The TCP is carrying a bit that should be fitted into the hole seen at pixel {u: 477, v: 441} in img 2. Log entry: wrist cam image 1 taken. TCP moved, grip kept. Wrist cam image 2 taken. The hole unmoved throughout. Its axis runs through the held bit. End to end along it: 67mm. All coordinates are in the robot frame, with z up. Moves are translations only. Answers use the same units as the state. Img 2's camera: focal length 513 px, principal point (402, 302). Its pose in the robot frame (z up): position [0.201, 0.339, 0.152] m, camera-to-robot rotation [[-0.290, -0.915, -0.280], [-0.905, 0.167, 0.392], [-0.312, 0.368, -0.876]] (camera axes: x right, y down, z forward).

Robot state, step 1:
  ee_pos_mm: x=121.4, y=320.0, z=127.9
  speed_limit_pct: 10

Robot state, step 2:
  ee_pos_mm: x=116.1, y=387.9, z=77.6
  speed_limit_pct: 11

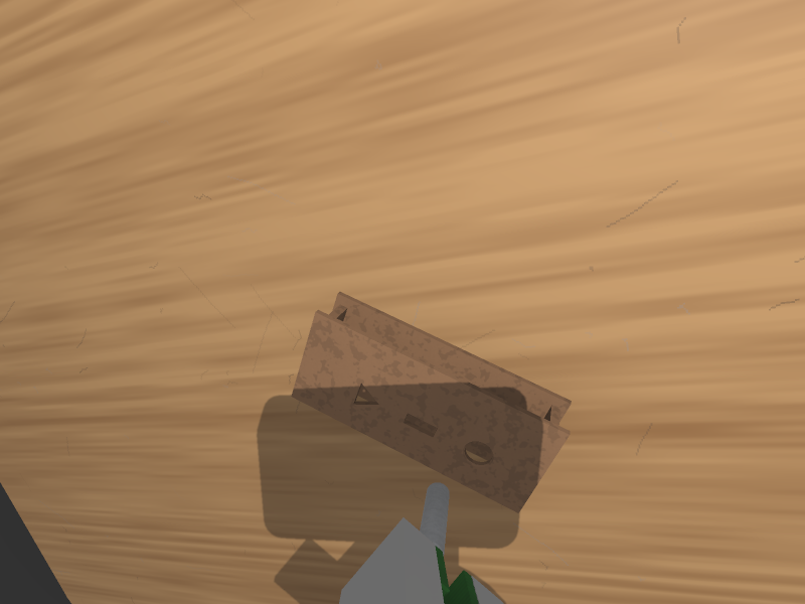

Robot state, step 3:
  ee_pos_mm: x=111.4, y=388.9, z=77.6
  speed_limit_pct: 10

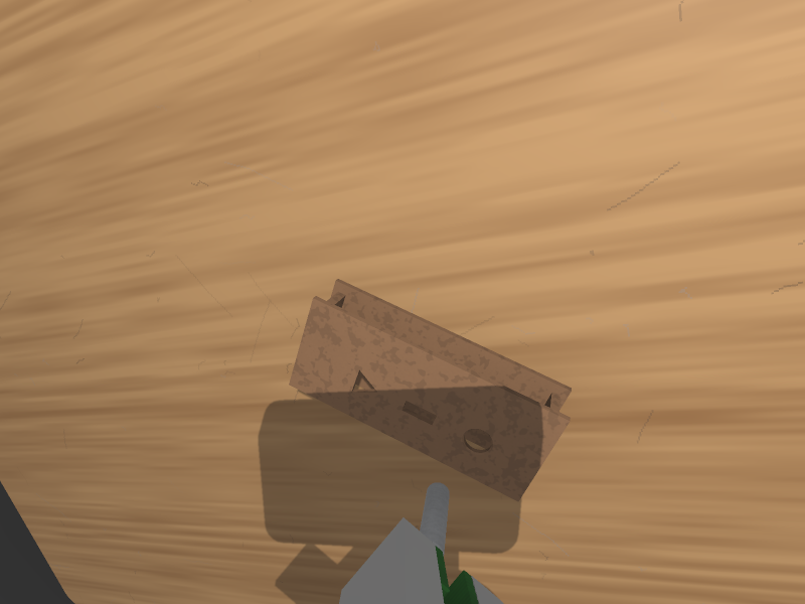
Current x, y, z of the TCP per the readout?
x=111.4, y=388.9, z=77.6

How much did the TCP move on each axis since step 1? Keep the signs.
x=-10.0, y=68.9, z=-50.3
